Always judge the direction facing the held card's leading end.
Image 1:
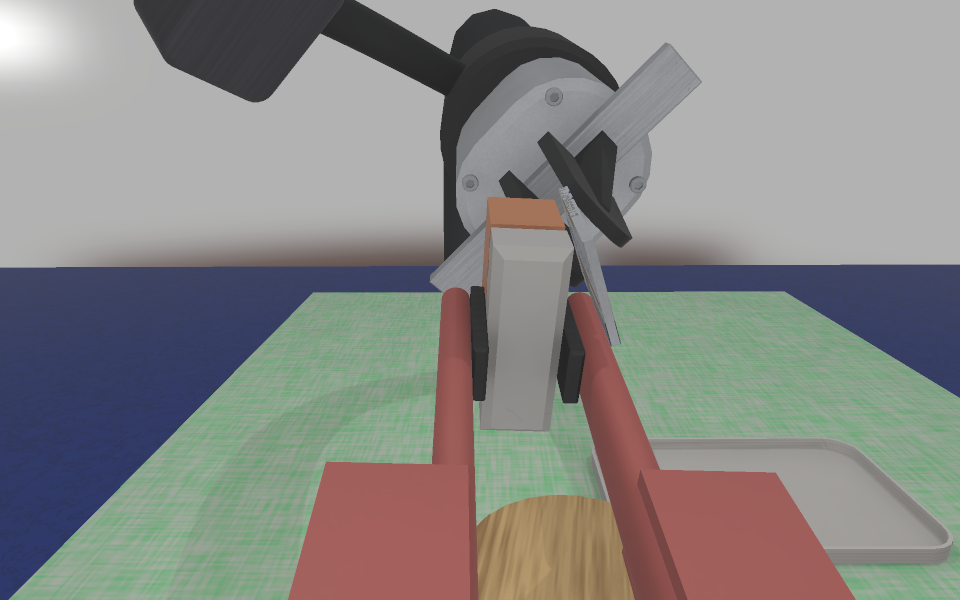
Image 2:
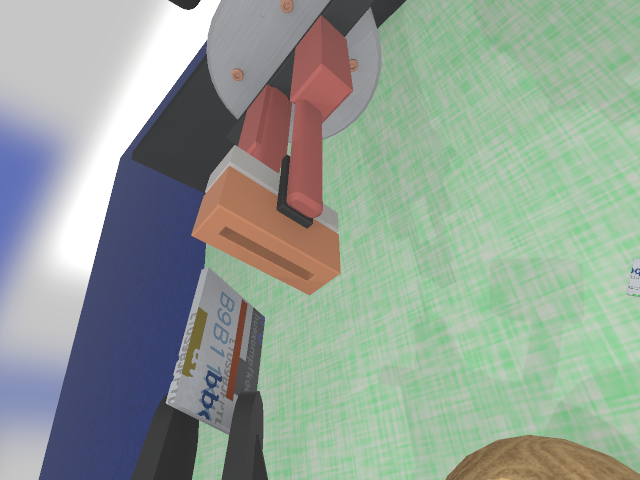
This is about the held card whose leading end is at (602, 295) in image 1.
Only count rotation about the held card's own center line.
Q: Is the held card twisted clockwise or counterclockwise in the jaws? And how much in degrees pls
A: Clockwise, 28 deg
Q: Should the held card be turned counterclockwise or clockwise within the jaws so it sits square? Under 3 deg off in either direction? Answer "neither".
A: Counterclockwise
